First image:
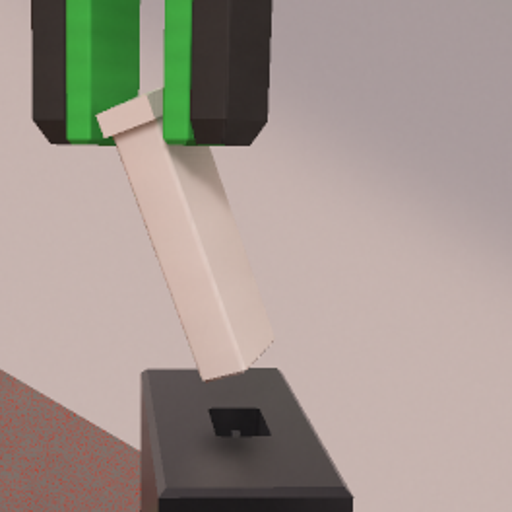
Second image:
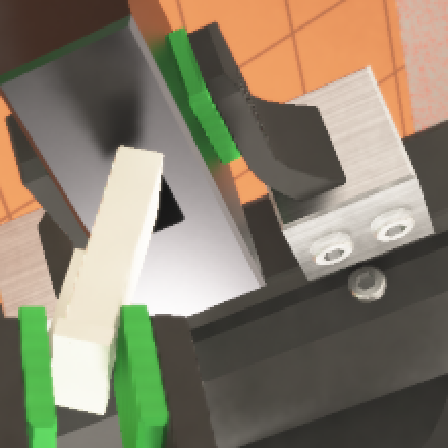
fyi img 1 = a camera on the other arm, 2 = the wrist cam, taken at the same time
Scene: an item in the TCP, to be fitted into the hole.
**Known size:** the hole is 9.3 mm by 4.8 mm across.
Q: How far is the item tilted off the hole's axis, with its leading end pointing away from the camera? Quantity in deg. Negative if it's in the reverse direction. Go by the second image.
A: -3

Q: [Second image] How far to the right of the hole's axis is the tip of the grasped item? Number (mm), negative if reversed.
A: -0.7

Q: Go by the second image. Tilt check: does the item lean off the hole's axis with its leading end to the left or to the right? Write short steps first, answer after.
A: Leading end at [138, 179]
20 mm back along its center line: [92, 333]
If it were straight, that would be at [169, 318]
The difference has a component of 79.0 px to the left
At about 11.16 px/mm, that's 79.0 / 11.16 = 7.1 mm
Its back end leans asin(7.1 / 20) = 21° that way, so its leading end points to the right
Answer: Right

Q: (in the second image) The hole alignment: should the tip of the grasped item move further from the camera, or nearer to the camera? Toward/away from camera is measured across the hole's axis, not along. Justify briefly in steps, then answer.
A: The second image: leading end at [138, 179], hole at [149, 198]
The first image: leading end at [240, 361], hole at [238, 421]
Let g be the gap along the axis, d the offset away from the second image's camera, and s the offset to the right in the second image
s ≈ -0.7 mm
In the second image it looks -2.1 mm out along the axis: 0.64 g + 0.76 d = -2.1
In the first image it looks 5.5 mm out along the axis: 0.96 g - 0.27 d - 0.03 s = 5.5
Solving: g = 4.0 mm, d = -6.1 mm
Answer: Further

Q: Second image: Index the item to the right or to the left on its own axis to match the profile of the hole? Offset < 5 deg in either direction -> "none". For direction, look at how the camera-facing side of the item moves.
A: Left
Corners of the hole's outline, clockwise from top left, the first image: [207, 408], [259, 407], [272, 436], [216, 436]
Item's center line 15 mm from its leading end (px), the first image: [185, 205]
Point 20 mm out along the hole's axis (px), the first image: [246, 189]
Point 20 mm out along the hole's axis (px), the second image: [179, 332]
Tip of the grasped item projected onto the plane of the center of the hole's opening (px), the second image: [133, 155]
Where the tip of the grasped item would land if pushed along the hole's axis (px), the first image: [238, 403]

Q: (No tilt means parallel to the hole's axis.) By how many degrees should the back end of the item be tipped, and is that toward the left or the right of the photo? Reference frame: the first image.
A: 21°, toward the right.
